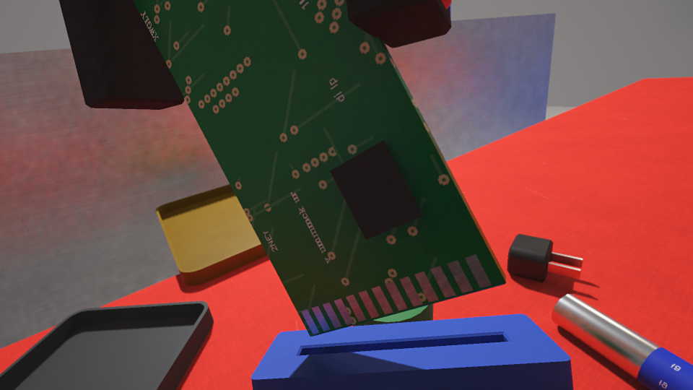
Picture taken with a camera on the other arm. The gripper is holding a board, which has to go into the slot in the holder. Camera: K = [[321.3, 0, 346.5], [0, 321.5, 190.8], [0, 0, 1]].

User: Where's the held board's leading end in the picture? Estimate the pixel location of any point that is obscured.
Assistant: (394, 311)

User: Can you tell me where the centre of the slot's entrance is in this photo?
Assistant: (399, 343)

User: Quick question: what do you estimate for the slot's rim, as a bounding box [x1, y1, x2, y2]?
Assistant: [298, 332, 508, 354]

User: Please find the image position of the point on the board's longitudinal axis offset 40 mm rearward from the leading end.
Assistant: (244, 24)

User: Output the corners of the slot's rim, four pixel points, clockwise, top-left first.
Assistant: (302, 346), (502, 332), (508, 340), (298, 354)

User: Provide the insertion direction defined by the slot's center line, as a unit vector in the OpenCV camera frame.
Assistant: [0.12, 0.99, 0.04]

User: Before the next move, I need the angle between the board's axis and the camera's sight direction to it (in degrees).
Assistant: 68°

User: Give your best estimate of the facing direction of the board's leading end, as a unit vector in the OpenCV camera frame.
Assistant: [0.46, 0.89, 0.01]

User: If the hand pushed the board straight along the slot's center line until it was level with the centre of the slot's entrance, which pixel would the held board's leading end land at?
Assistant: (400, 359)

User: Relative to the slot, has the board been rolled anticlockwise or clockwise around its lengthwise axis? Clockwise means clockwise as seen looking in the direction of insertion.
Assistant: Clockwise

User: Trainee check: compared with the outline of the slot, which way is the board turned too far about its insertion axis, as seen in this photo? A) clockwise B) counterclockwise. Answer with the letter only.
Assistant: A

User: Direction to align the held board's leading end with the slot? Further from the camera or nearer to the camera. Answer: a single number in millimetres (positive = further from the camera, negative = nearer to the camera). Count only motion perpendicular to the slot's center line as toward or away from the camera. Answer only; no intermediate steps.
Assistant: +4

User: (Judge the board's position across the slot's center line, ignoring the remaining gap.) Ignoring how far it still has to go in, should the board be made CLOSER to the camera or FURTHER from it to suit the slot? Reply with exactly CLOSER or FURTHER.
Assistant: FURTHER

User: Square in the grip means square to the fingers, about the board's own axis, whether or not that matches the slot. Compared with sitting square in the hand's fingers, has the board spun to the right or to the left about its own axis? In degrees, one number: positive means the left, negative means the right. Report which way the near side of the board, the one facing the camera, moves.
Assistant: -2

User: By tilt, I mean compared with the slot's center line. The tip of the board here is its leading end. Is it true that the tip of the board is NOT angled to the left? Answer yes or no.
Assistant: yes

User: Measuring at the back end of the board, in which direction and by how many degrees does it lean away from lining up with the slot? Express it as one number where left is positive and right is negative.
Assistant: +21°
